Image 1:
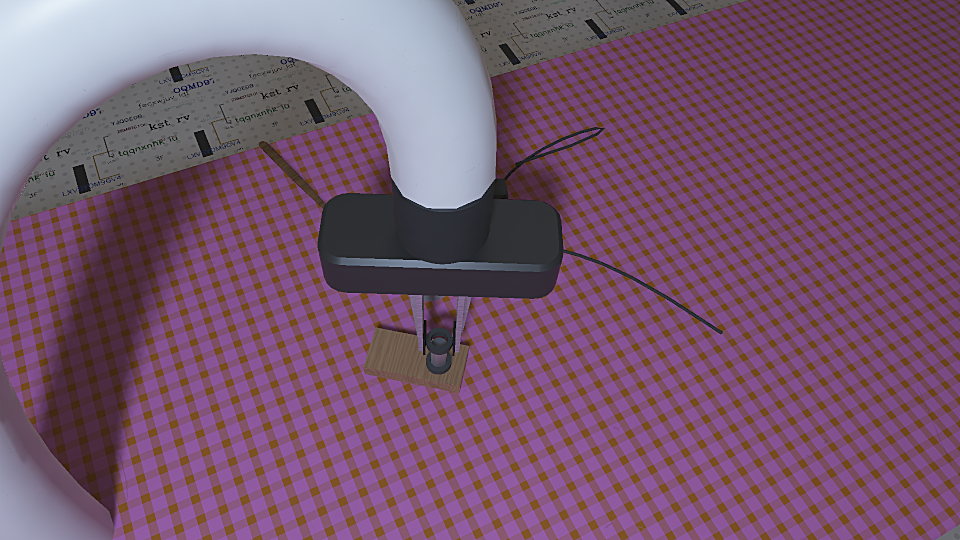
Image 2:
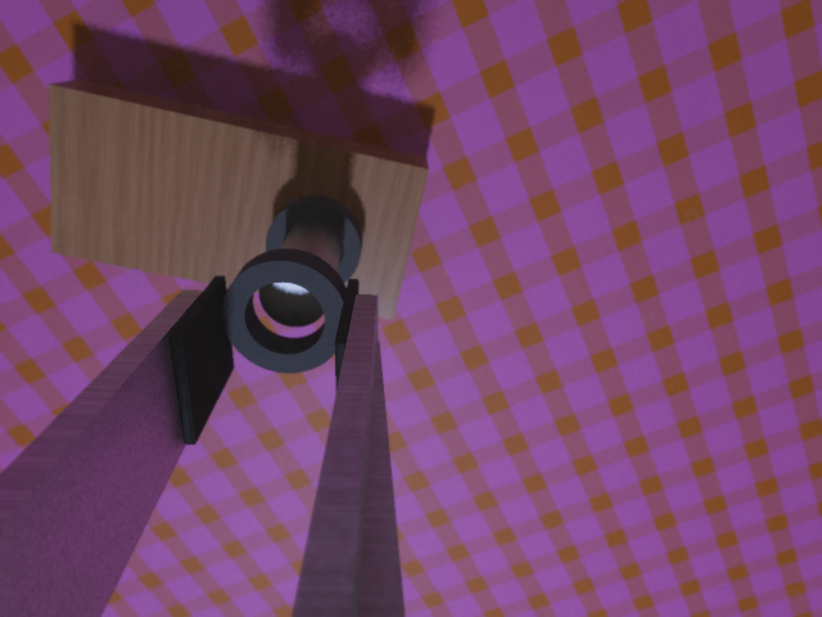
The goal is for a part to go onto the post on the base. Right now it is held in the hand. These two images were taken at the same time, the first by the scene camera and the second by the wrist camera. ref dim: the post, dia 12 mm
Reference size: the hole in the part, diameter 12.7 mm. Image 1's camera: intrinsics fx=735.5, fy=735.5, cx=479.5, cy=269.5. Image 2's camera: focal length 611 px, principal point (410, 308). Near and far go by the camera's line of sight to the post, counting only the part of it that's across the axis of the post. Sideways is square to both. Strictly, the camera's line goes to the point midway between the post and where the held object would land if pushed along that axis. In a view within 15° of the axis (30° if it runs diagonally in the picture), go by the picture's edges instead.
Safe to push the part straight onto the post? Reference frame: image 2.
Yes. It's lined up and straight, so push it straight on.
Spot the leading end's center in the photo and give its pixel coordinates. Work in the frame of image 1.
(439, 343)
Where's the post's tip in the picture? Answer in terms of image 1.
(439, 344)
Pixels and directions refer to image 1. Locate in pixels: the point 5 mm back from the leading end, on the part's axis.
(439, 340)
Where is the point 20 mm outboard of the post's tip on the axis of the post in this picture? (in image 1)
(439, 331)
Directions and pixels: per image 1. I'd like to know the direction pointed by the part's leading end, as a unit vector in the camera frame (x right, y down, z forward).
[-0.06, 0.56, 0.83]
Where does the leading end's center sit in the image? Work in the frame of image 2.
(291, 303)
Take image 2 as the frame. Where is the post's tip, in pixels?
(293, 295)
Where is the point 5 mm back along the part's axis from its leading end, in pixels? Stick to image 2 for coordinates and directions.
(285, 316)
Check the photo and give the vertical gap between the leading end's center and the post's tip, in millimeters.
2.7 mm
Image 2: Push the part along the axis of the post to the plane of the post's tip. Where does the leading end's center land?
(293, 297)
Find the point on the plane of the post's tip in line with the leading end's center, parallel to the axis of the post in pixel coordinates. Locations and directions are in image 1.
(439, 345)
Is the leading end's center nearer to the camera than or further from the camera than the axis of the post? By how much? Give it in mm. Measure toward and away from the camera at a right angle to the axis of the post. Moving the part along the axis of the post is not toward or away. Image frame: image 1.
Nearer, 0.3 mm
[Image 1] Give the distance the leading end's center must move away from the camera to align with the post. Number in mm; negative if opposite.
+0.3
